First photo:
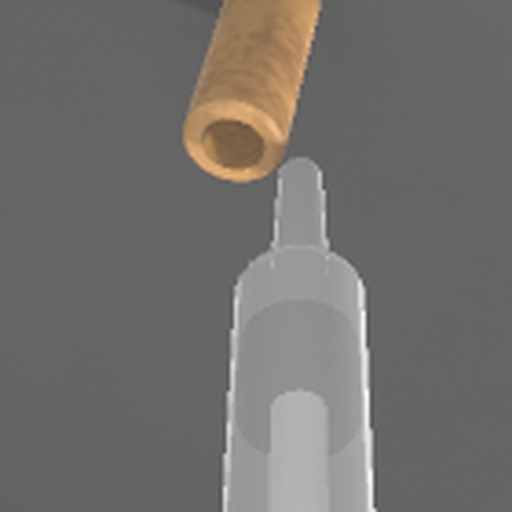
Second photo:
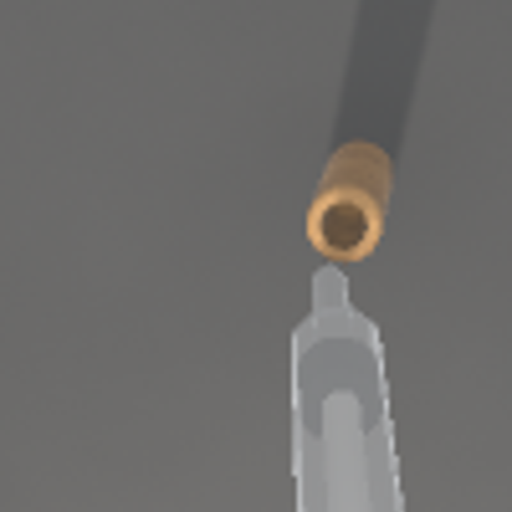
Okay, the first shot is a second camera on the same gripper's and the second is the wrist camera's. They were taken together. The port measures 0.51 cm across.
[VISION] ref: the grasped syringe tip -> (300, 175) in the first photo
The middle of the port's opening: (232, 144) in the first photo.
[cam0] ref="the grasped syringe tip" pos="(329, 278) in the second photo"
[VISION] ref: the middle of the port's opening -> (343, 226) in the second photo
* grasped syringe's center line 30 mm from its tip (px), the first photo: (298, 462)
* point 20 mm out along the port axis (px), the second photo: (324, 291)
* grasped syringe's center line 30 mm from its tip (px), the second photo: (342, 432)
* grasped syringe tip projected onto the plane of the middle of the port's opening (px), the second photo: (330, 277)
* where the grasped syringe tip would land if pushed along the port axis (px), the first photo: (301, 171)
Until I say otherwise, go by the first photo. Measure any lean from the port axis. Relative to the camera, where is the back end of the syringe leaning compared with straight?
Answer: Toward the camera
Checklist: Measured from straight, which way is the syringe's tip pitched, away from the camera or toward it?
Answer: The tip is pitched 9° away from the camera.
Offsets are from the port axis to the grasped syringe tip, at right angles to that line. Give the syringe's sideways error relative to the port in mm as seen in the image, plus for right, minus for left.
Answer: +5.7 mm
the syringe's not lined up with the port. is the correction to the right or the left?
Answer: to the left
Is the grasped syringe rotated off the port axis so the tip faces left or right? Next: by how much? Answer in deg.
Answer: left, 7 degrees
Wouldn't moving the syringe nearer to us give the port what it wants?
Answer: Yes
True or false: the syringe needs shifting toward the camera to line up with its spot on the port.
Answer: True
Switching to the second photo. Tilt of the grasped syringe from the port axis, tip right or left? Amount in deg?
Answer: left, 10 degrees
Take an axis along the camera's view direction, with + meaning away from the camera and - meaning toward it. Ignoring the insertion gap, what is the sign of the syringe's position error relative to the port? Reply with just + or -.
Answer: +
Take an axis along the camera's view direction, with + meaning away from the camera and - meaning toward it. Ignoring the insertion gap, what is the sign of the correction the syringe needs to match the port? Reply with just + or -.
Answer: -
